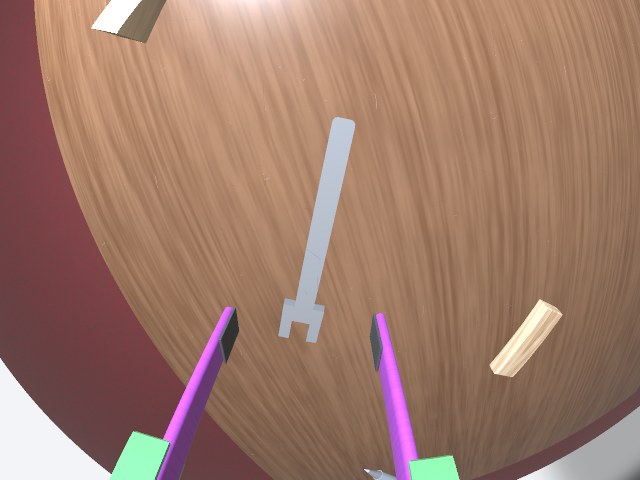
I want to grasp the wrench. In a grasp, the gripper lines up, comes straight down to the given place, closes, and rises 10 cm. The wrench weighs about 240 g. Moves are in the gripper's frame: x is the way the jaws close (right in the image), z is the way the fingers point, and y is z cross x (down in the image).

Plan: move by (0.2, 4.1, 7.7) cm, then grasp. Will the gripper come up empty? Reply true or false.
false

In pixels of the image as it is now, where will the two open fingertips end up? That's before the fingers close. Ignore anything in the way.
(268, 303) and (357, 306)

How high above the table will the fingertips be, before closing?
0.6 cm

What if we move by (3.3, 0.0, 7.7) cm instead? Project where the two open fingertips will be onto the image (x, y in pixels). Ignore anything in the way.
(305, 262) and (400, 265)

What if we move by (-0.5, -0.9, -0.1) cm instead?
(227, 306) and (364, 313)
